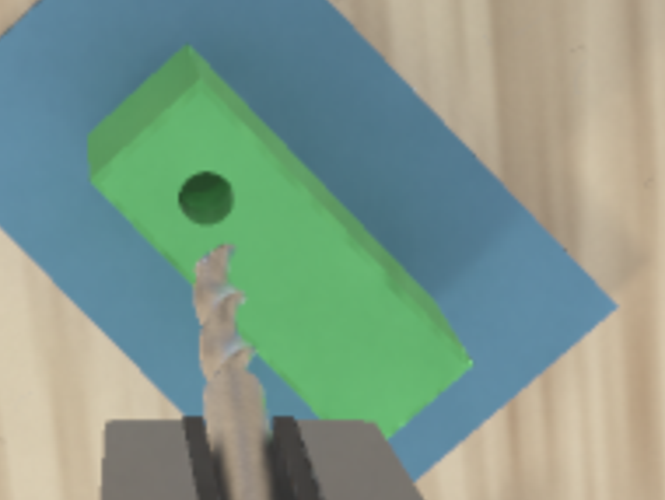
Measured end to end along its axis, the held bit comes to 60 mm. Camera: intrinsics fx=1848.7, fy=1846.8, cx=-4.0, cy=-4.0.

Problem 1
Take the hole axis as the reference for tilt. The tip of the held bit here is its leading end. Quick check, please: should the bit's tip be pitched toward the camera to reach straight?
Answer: No
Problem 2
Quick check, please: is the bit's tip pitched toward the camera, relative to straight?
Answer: Yes
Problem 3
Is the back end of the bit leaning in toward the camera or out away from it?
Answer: away
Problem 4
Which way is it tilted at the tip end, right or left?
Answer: right
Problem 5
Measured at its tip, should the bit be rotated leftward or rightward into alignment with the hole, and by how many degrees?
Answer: Leftward, 3°
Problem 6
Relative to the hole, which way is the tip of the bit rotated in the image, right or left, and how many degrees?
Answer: Right, 3 degrees
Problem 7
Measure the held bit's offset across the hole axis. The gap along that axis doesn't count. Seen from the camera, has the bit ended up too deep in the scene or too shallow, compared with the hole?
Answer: Too deep
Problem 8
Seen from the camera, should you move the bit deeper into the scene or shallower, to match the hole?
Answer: Shallower
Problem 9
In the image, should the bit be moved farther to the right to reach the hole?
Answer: Yes
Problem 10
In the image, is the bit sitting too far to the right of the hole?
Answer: No
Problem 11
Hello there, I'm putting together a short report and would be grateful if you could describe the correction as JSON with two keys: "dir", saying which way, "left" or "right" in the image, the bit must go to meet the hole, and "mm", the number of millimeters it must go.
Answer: {"dir": "right", "mm": 1}
